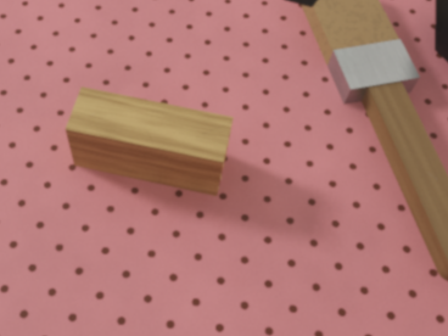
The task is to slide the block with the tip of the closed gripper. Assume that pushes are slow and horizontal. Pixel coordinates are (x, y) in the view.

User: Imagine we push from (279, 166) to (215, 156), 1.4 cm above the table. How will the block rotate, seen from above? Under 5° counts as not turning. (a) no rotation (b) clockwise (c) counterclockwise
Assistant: a
